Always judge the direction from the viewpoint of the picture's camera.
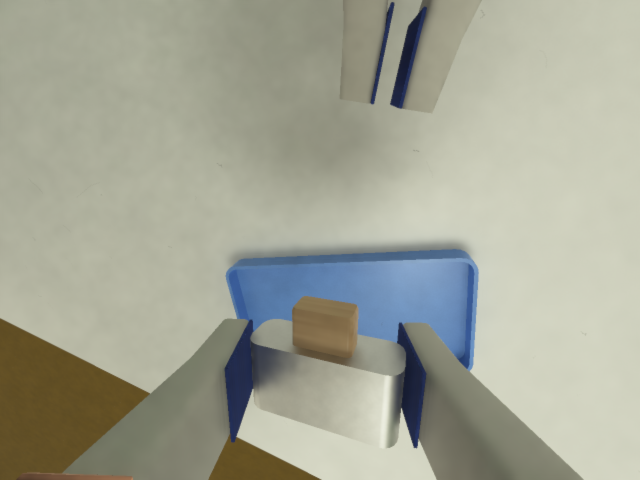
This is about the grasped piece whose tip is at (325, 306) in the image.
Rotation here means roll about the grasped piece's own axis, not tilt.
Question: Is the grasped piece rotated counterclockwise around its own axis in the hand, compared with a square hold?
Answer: no
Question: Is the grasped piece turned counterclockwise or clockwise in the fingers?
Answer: clockwise
